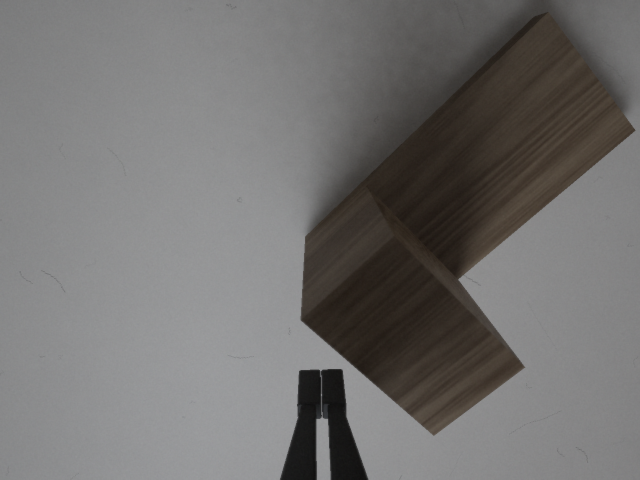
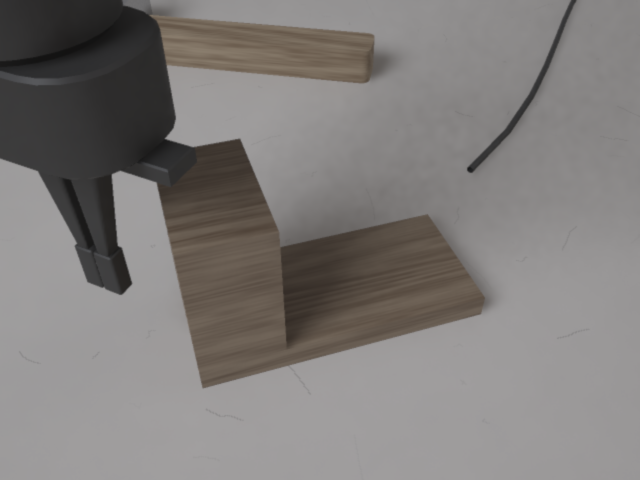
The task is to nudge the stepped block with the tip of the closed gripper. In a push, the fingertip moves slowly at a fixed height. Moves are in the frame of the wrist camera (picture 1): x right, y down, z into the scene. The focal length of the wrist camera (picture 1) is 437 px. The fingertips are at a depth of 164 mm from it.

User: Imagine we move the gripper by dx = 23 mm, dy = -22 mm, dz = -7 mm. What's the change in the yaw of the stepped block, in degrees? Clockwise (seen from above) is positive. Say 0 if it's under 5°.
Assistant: 0

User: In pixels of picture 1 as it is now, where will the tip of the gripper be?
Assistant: (384, 322)

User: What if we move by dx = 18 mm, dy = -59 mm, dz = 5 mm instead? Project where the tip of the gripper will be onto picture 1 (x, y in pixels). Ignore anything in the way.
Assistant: (368, 220)
